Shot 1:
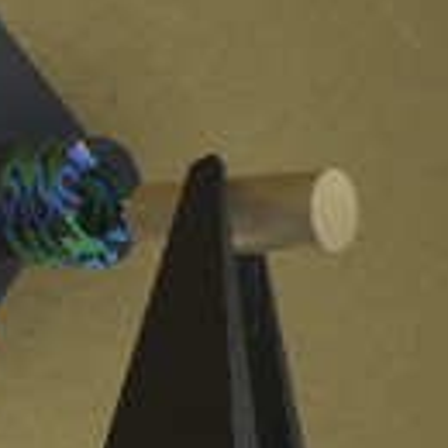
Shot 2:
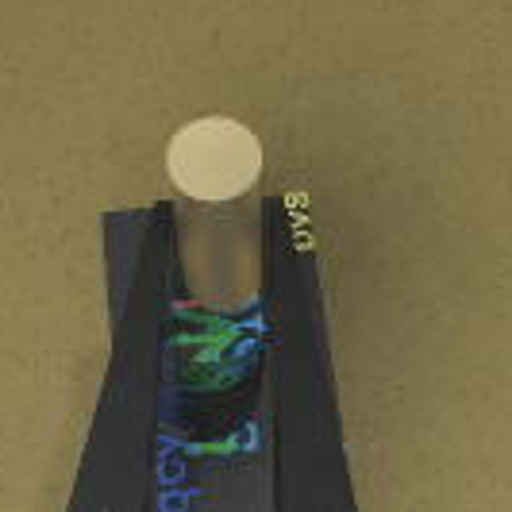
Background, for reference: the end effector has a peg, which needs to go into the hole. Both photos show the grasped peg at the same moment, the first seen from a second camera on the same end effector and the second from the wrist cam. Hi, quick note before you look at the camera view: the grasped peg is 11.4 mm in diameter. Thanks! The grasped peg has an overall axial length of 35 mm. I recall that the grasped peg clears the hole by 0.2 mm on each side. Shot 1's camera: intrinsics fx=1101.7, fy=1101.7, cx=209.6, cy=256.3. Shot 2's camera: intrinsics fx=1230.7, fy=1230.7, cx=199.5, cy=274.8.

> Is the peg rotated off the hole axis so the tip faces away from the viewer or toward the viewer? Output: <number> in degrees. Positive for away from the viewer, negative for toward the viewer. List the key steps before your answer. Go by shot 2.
If it were straight, the peg would be seen about 24° from end-on
It's seen about 24° from end-on
Its rear end leans 24 - 24 = 0°
Answer: 0
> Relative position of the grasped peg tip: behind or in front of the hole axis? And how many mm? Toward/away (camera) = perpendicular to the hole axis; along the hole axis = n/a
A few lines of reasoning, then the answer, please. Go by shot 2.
Shot 2: tip at (223, 275), hole at (201, 297)
Shot 1: tip at (150, 218), hole at (100, 202)
Let g be the gap along the axis, d the offset away from shot 2's camera, and s the offset to the right in shot 2
s ≈ 3.2 mm
In shot 2 it looks 3.2 mm out along the axis: 0.38 g + 0.92 d - 0.02 s = 3.2
In shot 1 it looks 7.9 mm out along the axis: 0.72 g + 0.53 d + 0.46 s = 7.9
Solving: g = 9.1 mm, d = -0.2 mm
Answer: in front, 0.2 mm
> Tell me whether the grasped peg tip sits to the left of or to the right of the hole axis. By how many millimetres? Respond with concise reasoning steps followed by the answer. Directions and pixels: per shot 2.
Tip at (223, 275), hole at (201, 297)
Gap along the axis ≈ 9.3 mm
Pushed straight in, it lands at (222, 300)
Its miss has a component of 20.9 px to the right
Scale that way ≈ 6.57 px/mm
Offset = 20.9 / 6.57 = 3.2 mm
Answer: right, 3.2 mm
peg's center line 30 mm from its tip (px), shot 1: (306, 211)
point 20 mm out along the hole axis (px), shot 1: (195, 201)
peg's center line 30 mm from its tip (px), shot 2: (215, 178)
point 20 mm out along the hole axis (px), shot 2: (201, 242)
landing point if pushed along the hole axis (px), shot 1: (108, 218)
